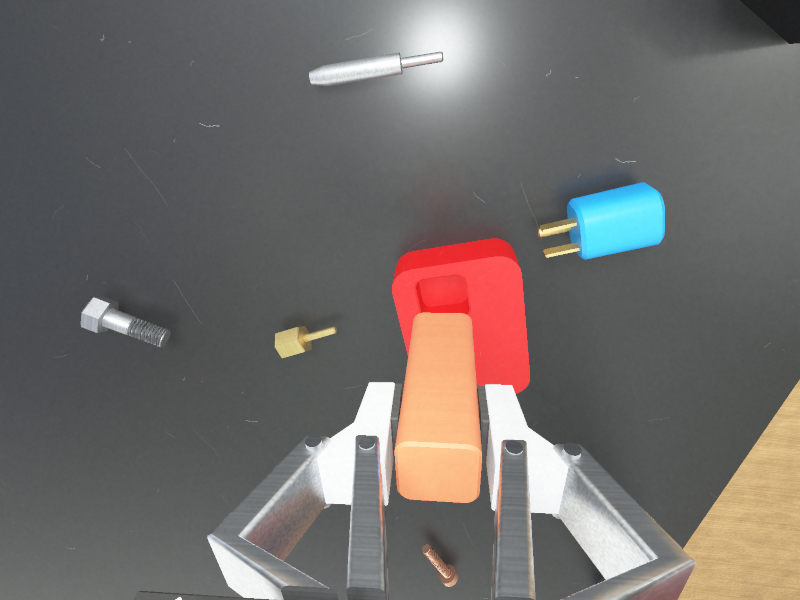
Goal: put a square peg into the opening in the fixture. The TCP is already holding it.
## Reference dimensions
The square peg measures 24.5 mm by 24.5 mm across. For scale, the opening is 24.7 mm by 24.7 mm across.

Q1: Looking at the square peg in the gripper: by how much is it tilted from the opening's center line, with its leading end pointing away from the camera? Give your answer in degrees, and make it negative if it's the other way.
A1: 0.8
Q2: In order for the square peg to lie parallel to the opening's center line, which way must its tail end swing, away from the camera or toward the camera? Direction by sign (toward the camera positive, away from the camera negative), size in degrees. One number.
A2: -0.8
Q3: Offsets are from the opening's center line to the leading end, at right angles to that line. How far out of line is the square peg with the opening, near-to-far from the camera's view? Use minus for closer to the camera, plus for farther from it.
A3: -3.5 mm
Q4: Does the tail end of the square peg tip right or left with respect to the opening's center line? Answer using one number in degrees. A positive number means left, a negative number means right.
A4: 1.3
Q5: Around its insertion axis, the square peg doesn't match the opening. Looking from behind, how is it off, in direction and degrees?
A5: Clockwise by 9.4°
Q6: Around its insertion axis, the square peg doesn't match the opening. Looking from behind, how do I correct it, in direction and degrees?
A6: Counter-clockwise by 9.4°
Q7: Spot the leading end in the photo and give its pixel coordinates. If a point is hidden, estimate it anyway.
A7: (442, 336)
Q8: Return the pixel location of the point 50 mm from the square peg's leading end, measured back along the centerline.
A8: (439, 421)
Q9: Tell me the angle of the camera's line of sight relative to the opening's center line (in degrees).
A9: 29.9 degrees
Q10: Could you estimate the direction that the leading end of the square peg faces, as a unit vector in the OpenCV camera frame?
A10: [0.10, -0.49, 0.87]
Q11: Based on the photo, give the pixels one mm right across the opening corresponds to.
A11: 2.0
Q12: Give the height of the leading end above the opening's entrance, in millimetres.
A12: 37.5 mm
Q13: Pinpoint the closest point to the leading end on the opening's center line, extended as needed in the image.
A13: (443, 343)
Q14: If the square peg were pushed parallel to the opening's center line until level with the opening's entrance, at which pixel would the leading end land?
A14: (441, 293)
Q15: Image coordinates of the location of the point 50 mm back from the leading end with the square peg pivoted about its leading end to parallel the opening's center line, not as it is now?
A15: (443, 423)
